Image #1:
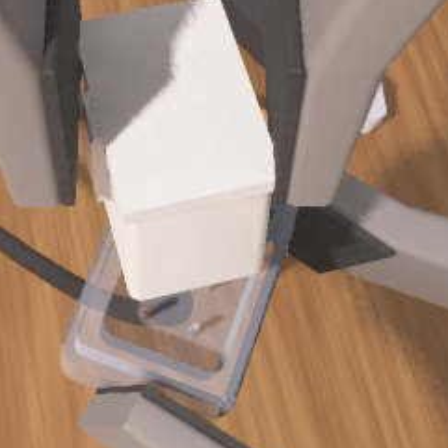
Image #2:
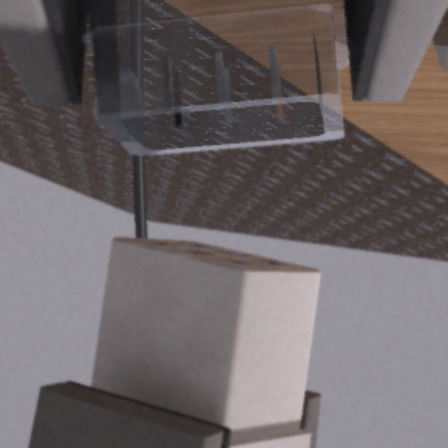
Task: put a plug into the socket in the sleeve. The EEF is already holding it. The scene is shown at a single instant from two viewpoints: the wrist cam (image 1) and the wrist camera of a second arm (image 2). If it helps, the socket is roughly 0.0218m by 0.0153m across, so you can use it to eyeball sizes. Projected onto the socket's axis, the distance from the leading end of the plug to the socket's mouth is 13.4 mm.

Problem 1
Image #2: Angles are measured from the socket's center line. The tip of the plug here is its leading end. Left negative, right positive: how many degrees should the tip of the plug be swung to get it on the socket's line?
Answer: -11°
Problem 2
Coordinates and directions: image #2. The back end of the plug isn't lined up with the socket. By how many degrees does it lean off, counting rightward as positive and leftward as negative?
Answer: -11°
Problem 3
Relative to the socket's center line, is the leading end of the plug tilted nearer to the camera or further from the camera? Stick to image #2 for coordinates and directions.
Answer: nearer
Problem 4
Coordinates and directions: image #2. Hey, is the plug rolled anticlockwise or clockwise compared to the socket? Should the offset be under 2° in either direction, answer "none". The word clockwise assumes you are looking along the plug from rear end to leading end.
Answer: anticlockwise
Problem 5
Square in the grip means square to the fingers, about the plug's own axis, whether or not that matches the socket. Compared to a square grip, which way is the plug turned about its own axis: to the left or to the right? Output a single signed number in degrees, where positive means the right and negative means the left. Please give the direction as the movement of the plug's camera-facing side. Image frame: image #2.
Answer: -14
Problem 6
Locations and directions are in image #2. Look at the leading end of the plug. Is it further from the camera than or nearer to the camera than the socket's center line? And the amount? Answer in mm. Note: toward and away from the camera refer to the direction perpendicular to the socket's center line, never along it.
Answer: 5.1 mm further
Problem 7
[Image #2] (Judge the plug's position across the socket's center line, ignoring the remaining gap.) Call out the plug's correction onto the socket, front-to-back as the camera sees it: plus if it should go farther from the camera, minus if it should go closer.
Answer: -5.1 mm
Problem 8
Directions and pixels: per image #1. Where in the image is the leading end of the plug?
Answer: (174, 204)
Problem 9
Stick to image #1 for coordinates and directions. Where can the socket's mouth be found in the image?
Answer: (191, 267)
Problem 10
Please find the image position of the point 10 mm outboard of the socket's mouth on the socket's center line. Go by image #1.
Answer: (202, 249)
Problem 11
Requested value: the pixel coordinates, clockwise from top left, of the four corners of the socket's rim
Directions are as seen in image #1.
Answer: (162, 163), (279, 208), (221, 377), (98, 330)
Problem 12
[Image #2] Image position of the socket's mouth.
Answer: (226, 127)
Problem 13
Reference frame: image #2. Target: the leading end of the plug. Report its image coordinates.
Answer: (214, 252)
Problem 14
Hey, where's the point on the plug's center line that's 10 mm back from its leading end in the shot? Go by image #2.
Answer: (202, 340)
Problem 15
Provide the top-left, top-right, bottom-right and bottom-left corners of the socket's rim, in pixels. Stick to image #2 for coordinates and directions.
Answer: (116, 118), (319, 100), (325, 135), (147, 151)
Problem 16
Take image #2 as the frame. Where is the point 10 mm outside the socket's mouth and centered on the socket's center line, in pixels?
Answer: (231, 215)
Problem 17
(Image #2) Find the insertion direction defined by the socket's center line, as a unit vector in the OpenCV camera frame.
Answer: [-0.05, -0.96, 0.28]
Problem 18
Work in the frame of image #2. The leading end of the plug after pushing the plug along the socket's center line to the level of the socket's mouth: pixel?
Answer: (209, 139)
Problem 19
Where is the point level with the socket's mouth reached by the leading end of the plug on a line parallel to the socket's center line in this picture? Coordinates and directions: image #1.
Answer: (161, 232)
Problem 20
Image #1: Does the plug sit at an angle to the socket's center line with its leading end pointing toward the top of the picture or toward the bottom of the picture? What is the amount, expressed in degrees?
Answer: 16° down
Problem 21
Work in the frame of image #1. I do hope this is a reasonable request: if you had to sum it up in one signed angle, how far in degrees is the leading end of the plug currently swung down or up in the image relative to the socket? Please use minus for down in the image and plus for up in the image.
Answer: -16°
